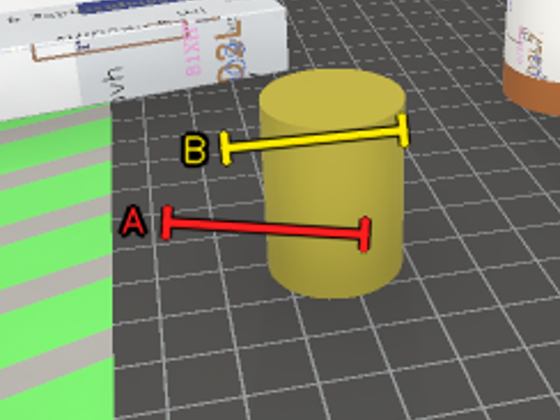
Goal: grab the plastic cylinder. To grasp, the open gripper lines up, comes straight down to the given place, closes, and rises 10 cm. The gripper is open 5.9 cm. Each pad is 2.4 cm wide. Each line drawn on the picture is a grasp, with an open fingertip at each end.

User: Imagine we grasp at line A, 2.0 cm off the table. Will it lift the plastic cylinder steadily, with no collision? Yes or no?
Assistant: No
